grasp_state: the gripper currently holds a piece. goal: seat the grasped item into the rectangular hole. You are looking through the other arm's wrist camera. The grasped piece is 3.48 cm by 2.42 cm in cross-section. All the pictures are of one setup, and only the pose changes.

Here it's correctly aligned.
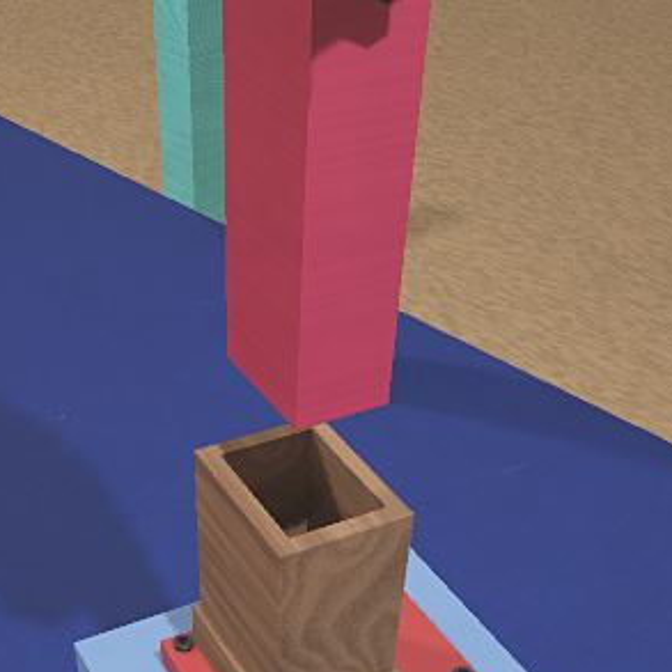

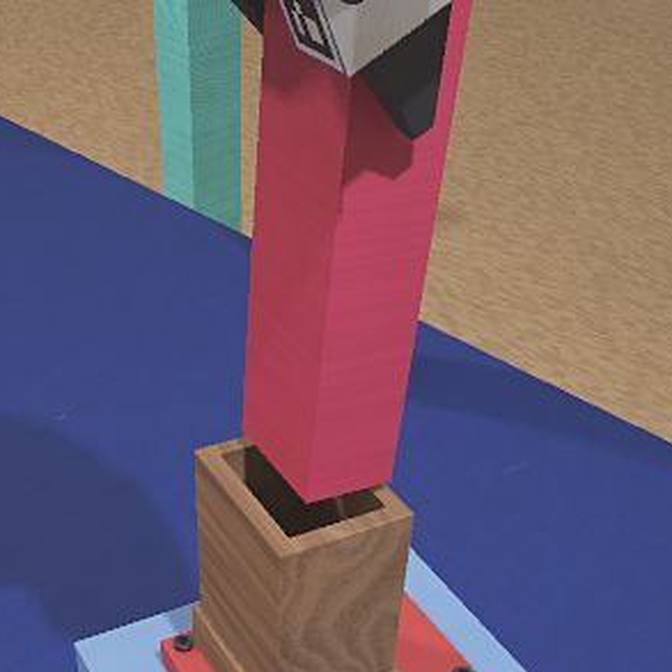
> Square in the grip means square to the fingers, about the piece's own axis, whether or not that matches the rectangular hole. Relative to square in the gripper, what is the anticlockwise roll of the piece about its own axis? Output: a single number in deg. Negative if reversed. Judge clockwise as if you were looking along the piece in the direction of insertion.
0
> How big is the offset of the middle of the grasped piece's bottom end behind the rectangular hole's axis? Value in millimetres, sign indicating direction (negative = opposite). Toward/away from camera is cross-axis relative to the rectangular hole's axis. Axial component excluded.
+5.0
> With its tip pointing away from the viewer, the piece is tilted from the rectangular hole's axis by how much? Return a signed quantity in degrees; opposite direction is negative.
-2

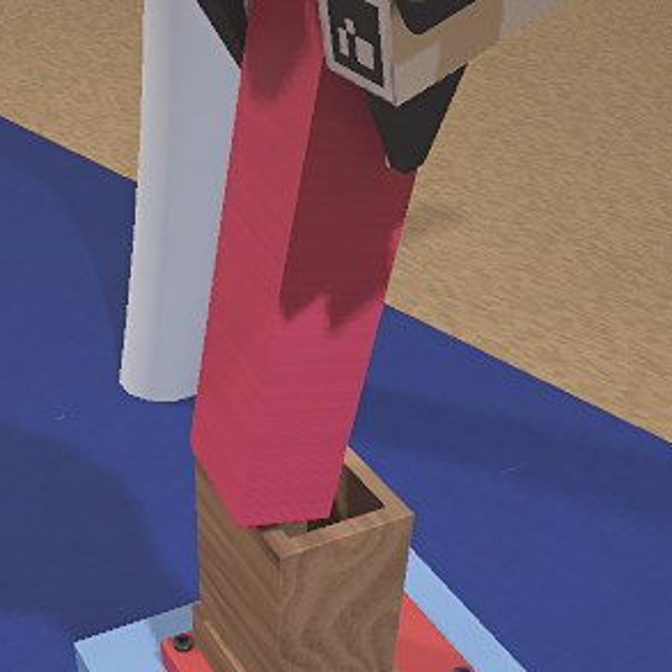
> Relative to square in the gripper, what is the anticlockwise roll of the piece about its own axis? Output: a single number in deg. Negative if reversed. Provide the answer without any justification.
-16
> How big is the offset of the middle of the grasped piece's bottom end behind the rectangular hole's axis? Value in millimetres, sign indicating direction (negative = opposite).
-6.0
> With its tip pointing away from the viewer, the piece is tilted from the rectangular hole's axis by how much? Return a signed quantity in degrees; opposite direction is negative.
-2

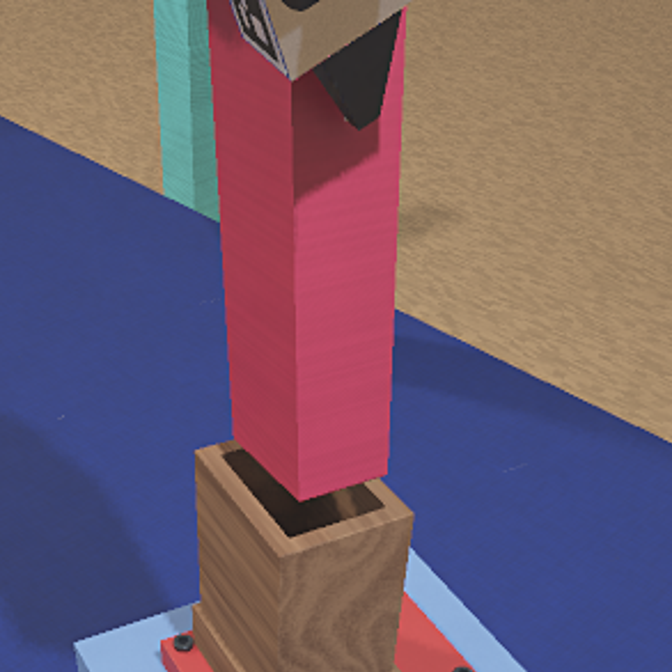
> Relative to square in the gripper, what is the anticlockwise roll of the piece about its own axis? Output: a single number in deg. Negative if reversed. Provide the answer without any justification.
0
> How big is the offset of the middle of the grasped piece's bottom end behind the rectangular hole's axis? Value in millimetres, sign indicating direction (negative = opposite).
-3.0
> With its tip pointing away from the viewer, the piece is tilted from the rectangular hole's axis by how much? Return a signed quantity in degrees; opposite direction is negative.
-5

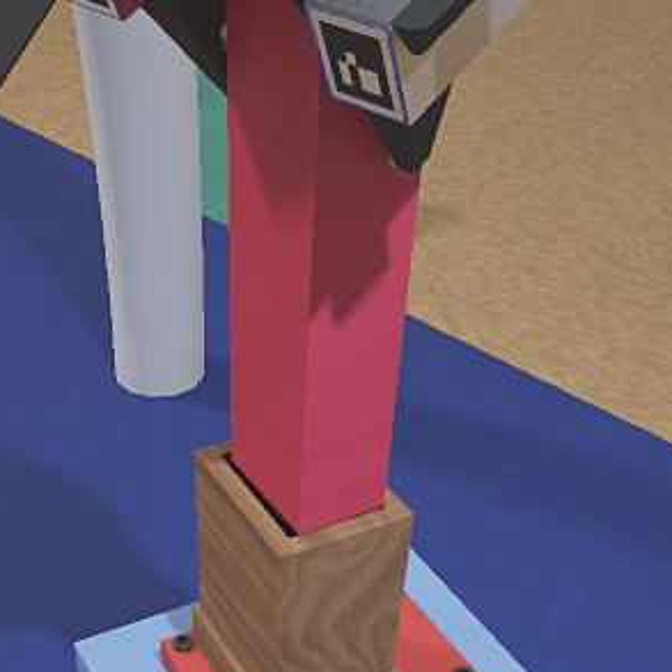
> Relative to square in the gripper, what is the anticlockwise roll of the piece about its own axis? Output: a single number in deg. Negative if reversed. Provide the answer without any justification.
-15
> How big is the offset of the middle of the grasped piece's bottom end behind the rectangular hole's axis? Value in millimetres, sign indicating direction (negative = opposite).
-2.1
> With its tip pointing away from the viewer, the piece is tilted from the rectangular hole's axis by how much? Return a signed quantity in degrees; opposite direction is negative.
0

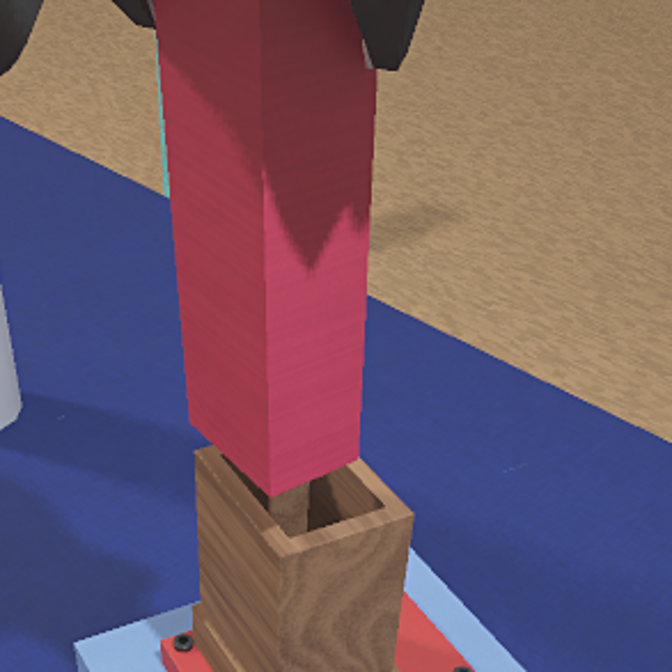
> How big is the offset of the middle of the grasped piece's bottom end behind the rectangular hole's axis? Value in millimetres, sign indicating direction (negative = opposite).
-12.7
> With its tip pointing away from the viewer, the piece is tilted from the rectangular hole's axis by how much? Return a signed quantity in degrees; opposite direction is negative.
+1
